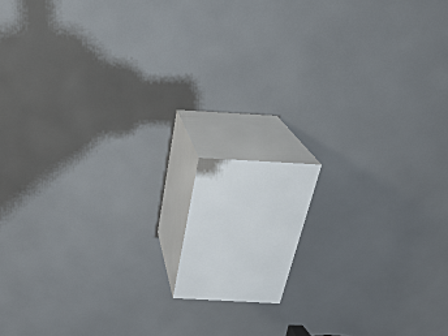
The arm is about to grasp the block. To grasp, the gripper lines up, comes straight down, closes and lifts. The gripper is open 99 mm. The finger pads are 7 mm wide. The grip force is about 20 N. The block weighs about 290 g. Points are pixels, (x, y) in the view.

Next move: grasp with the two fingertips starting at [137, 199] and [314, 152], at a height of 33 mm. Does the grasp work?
Yes.
